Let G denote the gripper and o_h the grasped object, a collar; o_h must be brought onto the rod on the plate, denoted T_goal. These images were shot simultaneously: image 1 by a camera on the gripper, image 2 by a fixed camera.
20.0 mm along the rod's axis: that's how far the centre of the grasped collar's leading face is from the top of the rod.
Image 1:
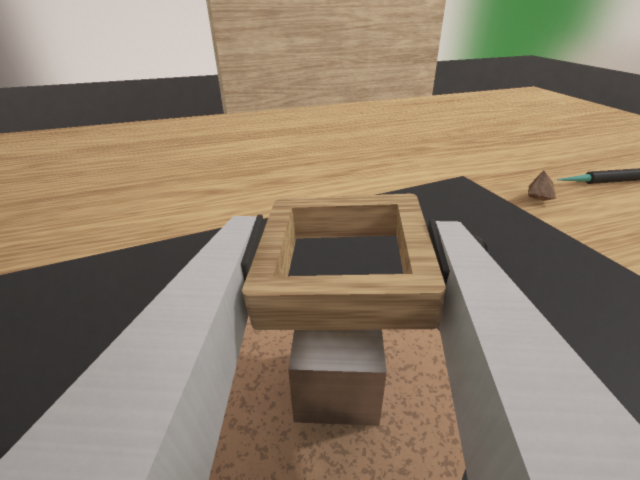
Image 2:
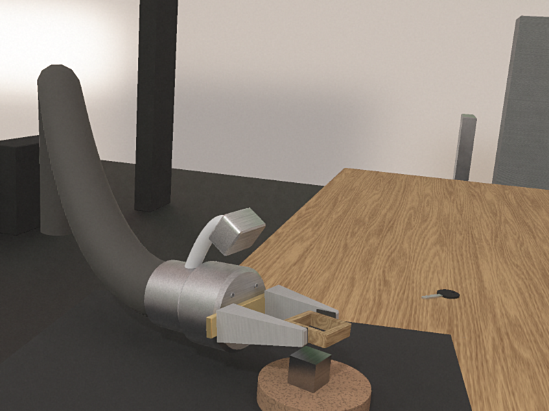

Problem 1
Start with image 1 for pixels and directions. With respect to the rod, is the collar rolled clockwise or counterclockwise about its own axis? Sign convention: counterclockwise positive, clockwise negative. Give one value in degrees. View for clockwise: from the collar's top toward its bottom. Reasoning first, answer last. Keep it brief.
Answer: Across its bottom, its midline runs from (267, 270) to (425, 267)
Matched to the rod, that would run from (267, 271) to (425, 266)
So it's rolled about 1° clockwise
Answer: -1
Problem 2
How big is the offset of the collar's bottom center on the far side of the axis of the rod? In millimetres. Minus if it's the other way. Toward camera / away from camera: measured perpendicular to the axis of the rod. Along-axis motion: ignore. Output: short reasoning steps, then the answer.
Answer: Image 1: bottom at (345, 269), rod at (337, 332)
Image 2: bottom at (316, 334), rod at (310, 355)
Let g be the gap along the axis, d the offset away from image 1's camera, and s the offset to the right in image 1
s ≈ 1.5 mm
In image 1 it looks 16.2 mm out along the axis: 0.66 g + 0.75 d - 0.01 s = 16.2
In image 2 it looks 16.7 mm out along the axis: 0.9 g - 0.21 d - 0.37 s = 16.7
Solving: g = 20.1 mm, d = 3.9 mm
Answer: 3.9
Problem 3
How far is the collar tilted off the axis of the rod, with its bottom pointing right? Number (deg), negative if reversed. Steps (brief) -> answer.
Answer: Bottom at (345, 269)
10 mm back along its center line: (343, 238)
If it were straight, that would be at (345, 238)
The difference has a component of 2.8 px left
At about 4.0 px/mm, that's 2.8 / 4.0 = 0.7 mm
Its top leans asin(0.7 / 10) = 4° that way, so its bottom points right
Answer: 4
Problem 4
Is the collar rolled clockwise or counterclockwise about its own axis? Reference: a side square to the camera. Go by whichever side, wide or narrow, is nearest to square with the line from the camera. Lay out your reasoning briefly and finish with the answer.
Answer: Across its bottom, its midline runs from (267, 270) to (425, 267)
Square to the camera, that would run from (267, 273) to (424, 264)
So it's rolled about 3° clockwise
Answer: clockwise
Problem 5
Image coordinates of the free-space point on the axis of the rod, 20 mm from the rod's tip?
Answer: (338, 279)
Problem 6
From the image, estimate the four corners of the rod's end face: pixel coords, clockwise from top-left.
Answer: (298, 299), (378, 301), (386, 372), (288, 369)
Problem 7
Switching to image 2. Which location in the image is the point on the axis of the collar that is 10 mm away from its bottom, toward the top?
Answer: (317, 323)
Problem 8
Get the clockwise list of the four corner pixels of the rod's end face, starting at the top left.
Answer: (289, 355), (305, 345), (331, 354), (316, 364)
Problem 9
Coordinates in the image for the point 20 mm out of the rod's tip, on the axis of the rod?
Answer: (312, 332)
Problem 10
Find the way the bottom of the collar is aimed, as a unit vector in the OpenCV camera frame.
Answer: [-0.11, 0.98, 0.16]
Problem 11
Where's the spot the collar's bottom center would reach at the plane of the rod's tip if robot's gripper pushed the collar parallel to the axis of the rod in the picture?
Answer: (313, 357)
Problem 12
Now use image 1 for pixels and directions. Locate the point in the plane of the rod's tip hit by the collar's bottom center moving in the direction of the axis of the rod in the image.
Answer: (343, 321)
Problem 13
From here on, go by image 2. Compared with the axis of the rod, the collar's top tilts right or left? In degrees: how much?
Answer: right, 2°
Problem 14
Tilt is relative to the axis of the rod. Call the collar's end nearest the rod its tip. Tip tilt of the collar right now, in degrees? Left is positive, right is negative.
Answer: +2°
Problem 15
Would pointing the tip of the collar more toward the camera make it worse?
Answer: Yes
